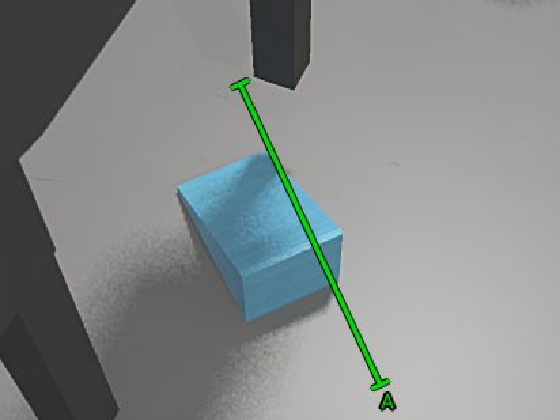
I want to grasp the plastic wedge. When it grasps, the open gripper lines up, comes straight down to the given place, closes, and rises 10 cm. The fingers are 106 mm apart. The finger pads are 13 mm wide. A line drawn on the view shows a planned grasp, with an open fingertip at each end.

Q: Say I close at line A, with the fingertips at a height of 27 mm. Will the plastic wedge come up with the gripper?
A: No
